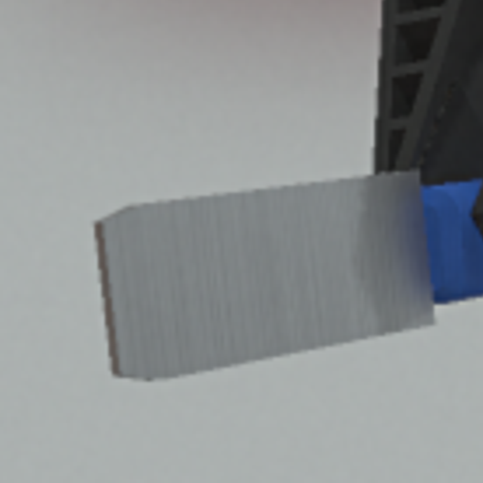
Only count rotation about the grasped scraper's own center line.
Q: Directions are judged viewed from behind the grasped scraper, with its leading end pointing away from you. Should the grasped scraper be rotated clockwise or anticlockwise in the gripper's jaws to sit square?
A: clockwise

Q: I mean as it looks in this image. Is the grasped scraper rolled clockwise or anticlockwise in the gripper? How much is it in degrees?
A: 4° clockwise

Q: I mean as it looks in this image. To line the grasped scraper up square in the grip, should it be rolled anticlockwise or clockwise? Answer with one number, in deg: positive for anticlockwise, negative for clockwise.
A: 4
